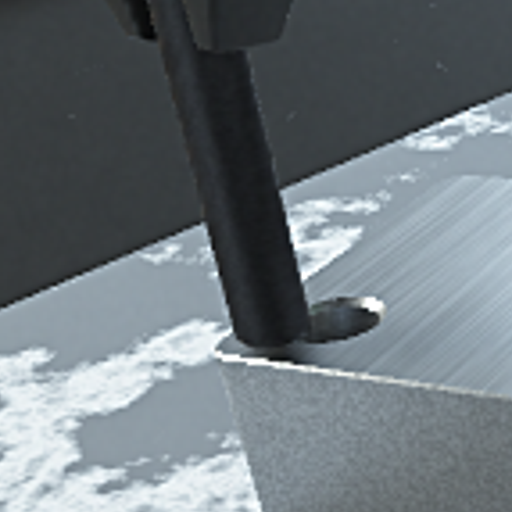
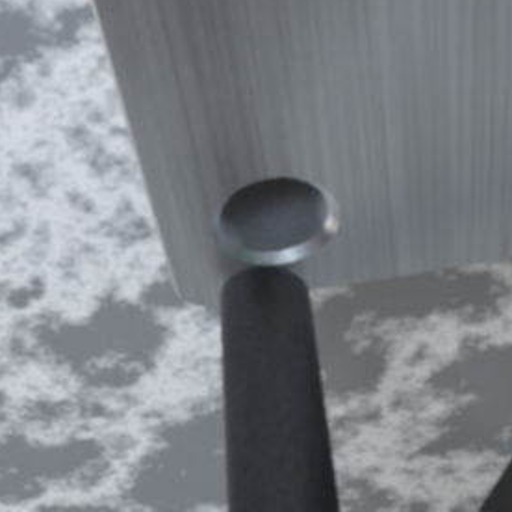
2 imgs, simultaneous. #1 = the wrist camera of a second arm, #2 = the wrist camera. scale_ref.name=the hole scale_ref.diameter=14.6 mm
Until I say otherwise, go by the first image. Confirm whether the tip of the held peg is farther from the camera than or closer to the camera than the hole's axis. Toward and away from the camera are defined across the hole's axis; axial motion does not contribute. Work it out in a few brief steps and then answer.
The first image: tip at (276, 338), hole at (335, 319)
The second image: tip at (263, 290), hole at (275, 222)
Let g be the gap along the axis, d the offset away from the first image's camera, and s the offset to the right in the first image
s ≈ -10.0 mm
In the first image it looks -1.0 mm out along the axis: 0.91 g + 0.42 d + 0.01 s = -1.0
In the second image it looks 8.8 mm out along the axis: 0.75 g - 0.5 d - 0.43 s = 8.8
Solving: g = 1.9 mm, d = -6.2 mm
Answer: Closer
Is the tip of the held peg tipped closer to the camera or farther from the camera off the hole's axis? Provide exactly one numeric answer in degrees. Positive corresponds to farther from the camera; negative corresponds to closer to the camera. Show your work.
If it were straight, the held peg would be seen about 65° from end-on
It's seen about 73° from end-on
Its back end leans 73 - 65 = 8° farther from the camera, so its tip points closer to the camera
Answer: -8
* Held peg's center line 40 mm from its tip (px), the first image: (214, 93)
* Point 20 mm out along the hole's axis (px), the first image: (307, 208)
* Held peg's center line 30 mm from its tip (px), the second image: (281, 487)
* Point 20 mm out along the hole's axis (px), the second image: (304, 351)
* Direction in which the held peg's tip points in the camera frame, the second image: [0.09, -0.55, 0.83]
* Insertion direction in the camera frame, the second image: [-0.01, -0.62, 0.78]
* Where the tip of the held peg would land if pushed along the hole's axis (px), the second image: (261, 279)
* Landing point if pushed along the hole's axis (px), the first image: (278, 348)
